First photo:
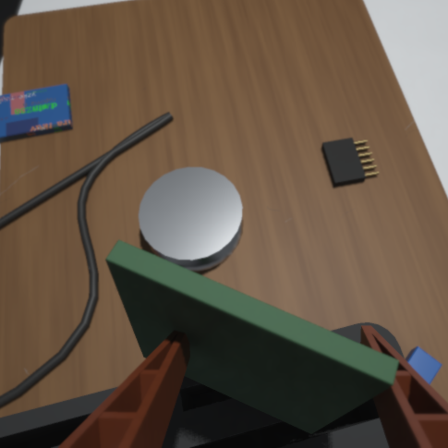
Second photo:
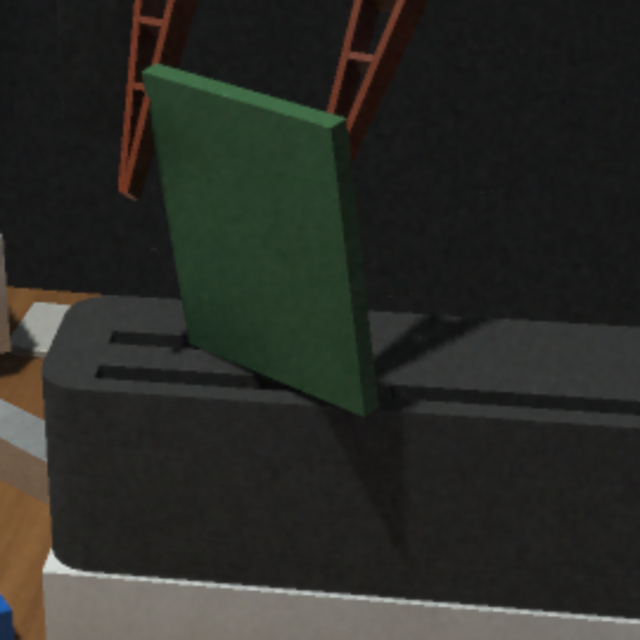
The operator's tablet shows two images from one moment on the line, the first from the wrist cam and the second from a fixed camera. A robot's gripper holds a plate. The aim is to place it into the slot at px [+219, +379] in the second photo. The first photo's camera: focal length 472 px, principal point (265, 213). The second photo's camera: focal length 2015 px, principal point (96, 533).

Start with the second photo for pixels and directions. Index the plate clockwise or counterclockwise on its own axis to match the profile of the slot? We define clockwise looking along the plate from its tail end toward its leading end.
Counterclockwise
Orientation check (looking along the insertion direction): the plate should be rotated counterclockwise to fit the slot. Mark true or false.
True
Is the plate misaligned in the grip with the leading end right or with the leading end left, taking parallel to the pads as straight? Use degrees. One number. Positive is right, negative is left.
8
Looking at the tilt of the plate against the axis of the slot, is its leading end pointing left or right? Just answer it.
Right
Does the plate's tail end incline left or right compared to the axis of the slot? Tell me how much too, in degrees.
Left, 8°
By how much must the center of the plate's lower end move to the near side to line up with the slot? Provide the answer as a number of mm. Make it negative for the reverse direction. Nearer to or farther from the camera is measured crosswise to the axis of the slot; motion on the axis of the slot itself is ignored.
-1.7
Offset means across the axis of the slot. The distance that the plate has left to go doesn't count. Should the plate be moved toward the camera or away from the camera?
away from the camera
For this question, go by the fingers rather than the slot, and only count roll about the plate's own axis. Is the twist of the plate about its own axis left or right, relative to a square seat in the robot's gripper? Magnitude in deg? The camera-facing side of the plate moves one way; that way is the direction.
Left, 22°
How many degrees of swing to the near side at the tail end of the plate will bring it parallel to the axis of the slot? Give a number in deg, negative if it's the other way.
-3
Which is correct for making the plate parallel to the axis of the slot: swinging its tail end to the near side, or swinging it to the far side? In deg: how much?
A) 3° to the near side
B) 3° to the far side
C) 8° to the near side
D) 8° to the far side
B
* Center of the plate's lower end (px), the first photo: (228, 387)
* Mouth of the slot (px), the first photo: (272, 375)
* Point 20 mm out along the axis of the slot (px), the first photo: (274, 367)
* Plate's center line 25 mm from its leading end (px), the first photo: (233, 370)
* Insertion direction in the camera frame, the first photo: [-0.01, 0.43, 0.90]
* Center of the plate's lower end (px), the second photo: (280, 374)
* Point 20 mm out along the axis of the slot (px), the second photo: (219, 308)
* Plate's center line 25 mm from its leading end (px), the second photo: (267, 288)
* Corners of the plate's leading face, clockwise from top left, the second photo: (189, 344), (203, 335), (378, 407), (364, 417)
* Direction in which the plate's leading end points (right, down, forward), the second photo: [0.17, 0.79, 0.59]
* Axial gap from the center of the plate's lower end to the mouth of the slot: 2.3 mm
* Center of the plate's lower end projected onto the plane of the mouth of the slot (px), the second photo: (280, 382)
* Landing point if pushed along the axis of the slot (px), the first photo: (229, 388)
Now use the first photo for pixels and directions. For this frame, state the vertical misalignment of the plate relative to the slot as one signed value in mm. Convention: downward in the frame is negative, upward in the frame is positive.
-4.1 mm
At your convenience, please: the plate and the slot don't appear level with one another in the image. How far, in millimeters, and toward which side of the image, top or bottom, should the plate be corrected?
Toward the top, 4.1 mm
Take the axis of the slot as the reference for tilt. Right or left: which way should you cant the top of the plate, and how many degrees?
Left, 6 degrees
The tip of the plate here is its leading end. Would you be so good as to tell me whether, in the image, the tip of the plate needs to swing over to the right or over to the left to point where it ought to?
It needs to swing 6° over to the right.
